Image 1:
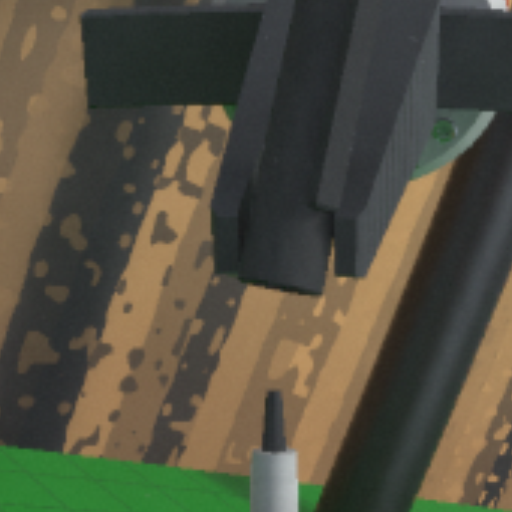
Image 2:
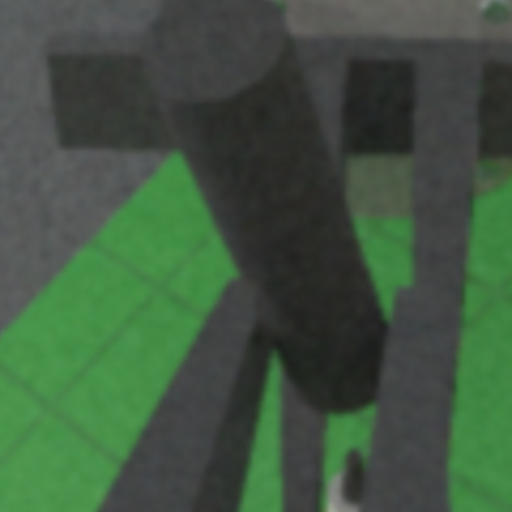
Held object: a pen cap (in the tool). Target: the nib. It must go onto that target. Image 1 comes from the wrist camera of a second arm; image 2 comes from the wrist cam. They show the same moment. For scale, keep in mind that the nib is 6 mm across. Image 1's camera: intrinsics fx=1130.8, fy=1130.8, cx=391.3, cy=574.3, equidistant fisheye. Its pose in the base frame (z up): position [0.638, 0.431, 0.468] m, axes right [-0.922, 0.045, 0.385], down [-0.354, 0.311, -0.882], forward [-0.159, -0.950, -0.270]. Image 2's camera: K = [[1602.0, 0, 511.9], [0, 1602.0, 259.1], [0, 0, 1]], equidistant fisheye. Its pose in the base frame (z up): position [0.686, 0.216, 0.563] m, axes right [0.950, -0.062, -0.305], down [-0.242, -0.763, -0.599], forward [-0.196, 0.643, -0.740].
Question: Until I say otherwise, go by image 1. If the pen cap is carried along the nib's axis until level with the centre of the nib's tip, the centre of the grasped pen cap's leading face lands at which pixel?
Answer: (278, 392)
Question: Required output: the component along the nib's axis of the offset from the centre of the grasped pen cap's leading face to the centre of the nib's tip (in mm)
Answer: 12.0 mm
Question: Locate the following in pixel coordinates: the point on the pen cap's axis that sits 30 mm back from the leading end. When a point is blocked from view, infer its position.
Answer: (330, 40)
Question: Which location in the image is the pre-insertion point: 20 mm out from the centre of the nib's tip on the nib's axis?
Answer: (275, 220)
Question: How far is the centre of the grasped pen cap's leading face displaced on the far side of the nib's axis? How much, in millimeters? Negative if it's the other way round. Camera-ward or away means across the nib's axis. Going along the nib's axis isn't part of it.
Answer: -2.3
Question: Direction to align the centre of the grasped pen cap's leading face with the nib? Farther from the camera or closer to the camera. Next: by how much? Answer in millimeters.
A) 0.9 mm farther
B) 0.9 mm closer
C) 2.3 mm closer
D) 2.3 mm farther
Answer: D
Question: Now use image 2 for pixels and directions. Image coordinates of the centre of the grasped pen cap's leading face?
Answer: (344, 366)
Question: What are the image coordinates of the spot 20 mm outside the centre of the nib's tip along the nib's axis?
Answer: (350, 336)
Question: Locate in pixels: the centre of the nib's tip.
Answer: (353, 456)
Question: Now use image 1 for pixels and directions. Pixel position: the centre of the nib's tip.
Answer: (273, 390)
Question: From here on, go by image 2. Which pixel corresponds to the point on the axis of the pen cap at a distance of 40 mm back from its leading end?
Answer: (232, 90)
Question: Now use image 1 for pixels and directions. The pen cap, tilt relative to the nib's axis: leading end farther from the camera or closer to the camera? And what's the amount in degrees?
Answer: Closer, 5°
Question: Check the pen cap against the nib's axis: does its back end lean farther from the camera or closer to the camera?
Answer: Farther
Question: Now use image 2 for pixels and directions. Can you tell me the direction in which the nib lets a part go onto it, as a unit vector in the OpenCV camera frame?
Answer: [-0.07, 0.61, 0.79]
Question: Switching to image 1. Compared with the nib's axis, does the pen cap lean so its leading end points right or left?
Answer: Left
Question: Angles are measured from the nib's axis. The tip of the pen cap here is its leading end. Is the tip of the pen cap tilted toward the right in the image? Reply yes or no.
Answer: no
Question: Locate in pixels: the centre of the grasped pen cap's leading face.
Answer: (279, 288)
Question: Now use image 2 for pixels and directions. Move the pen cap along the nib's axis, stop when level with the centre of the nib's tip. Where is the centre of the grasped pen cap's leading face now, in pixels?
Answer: (346, 436)
